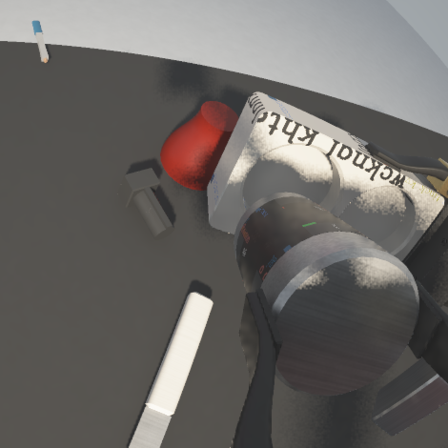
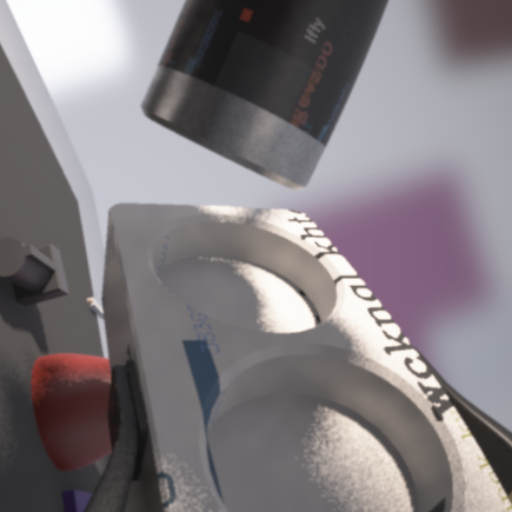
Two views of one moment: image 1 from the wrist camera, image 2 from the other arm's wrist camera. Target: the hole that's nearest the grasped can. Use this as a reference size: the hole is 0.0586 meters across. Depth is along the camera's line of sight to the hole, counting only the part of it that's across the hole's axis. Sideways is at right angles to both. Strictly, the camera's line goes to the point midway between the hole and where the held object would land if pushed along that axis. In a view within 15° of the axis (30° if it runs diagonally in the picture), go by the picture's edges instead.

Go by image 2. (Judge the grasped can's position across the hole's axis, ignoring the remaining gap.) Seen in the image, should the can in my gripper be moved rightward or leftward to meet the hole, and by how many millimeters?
Rightward, 14.7 mm
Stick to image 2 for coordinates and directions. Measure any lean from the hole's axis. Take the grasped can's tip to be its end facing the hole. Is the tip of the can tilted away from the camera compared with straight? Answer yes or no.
no
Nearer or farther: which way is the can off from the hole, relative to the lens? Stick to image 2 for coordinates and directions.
Farther
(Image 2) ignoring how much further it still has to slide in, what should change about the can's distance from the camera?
make it closer
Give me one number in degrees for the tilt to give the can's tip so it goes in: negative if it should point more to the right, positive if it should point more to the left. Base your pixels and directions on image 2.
-14.4°
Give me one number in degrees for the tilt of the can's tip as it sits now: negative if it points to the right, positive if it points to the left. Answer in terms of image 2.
+14.4°
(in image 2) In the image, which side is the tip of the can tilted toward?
Left
